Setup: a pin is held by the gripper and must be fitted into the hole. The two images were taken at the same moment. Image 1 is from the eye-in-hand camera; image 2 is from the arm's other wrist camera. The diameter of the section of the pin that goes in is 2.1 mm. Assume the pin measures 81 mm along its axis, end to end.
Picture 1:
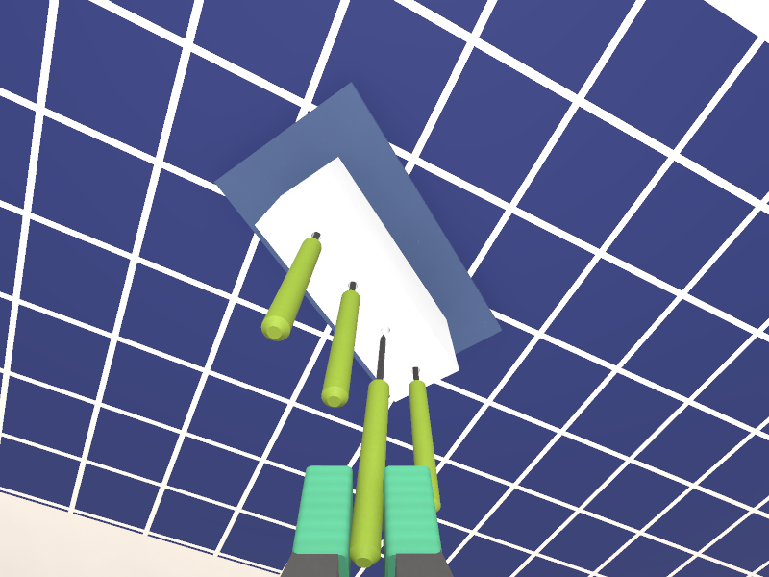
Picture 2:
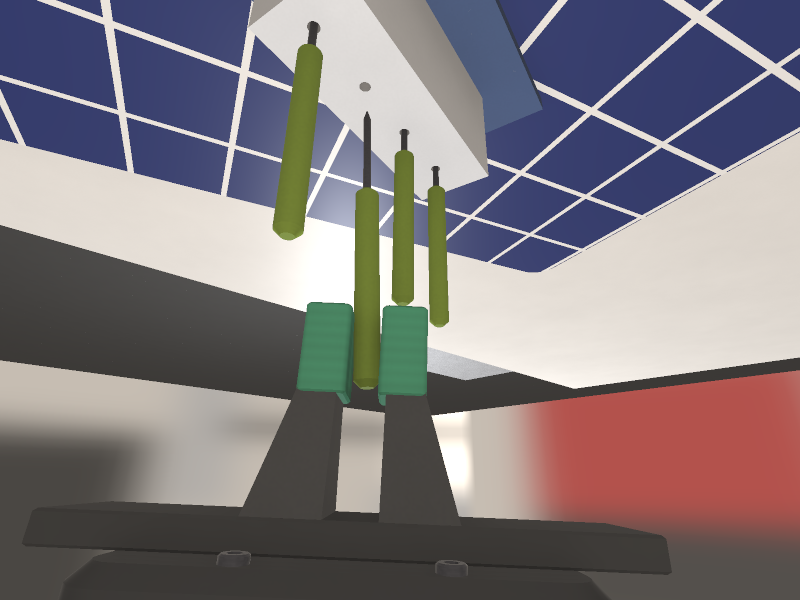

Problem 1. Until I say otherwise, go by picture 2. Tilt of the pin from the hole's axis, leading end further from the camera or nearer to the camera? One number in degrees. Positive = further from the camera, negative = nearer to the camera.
0.4

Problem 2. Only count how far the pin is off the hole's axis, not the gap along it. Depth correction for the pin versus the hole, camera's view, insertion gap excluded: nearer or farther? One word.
nearer

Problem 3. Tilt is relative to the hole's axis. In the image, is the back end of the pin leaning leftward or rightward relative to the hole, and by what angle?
Rightward, 2.3°

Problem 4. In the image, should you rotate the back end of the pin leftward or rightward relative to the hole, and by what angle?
Leftward, 2.3°
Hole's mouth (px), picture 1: (385, 330)
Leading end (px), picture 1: (383, 334)
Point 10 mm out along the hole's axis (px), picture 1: (385, 344)
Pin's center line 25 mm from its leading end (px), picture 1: (379, 377)
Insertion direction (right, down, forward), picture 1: [0.01, -0.43, 0.90]
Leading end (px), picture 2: (367, 111)
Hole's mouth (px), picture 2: (365, 86)
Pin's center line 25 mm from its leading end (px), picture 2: (367, 180)
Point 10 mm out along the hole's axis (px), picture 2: (363, 112)
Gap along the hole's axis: 7.0 mm
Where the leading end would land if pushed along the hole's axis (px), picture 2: (368, 93)
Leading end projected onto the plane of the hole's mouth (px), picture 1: (383, 324)
